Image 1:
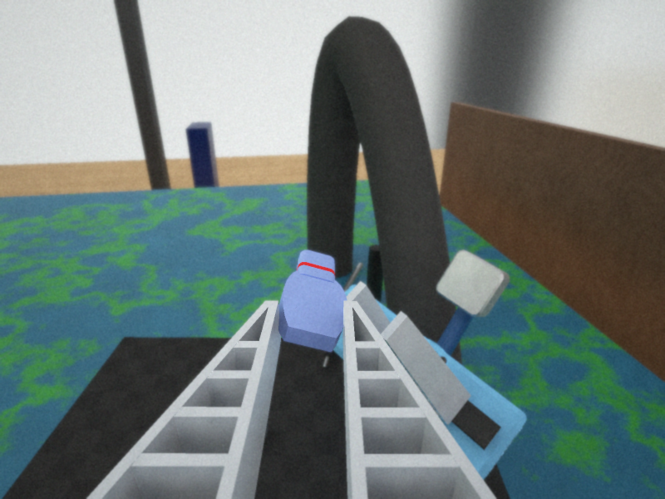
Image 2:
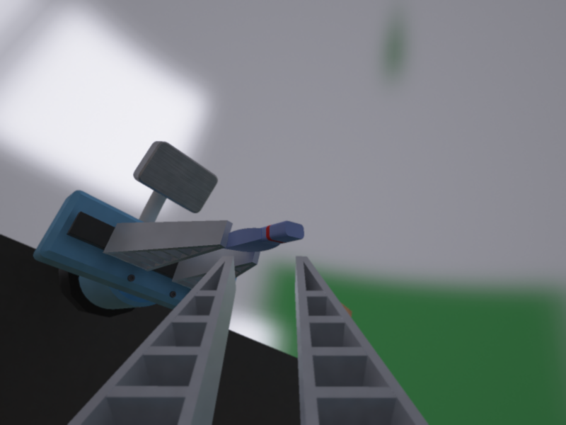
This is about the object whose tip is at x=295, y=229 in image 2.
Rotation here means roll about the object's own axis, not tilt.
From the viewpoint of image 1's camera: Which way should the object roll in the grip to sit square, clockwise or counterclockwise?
counterclockwise
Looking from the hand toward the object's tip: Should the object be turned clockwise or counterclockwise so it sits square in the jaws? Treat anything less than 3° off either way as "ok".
counterclockwise
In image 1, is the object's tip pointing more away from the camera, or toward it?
away
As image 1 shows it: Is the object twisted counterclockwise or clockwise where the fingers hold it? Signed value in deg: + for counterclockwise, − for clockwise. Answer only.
-17
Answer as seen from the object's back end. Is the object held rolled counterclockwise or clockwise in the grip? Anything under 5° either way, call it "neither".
clockwise
